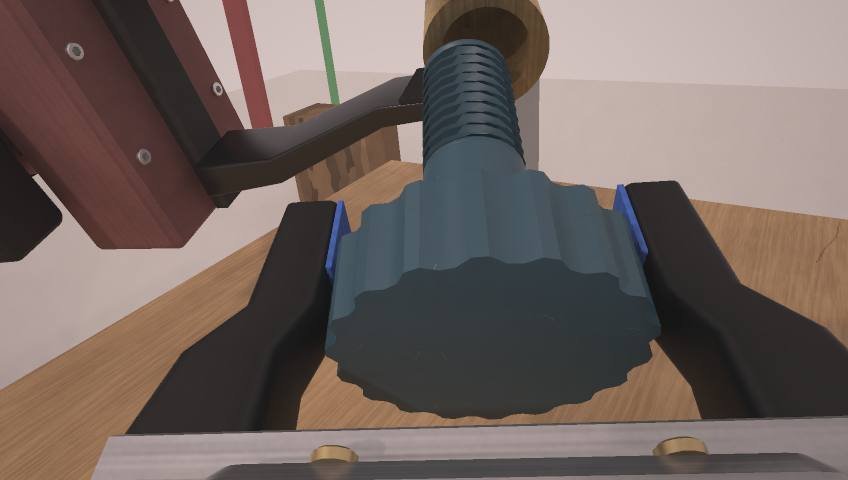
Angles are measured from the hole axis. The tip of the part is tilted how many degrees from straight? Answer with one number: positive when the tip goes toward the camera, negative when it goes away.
+8.5°

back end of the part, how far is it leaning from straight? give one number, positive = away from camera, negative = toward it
+8.5°

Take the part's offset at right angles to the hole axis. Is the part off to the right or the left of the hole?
It's off to the left.

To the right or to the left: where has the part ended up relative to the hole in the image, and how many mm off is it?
To the left, 5.1 mm

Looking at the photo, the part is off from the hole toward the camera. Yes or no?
No

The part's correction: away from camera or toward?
Toward the camera.

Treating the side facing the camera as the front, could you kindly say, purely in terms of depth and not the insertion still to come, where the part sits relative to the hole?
Behind it
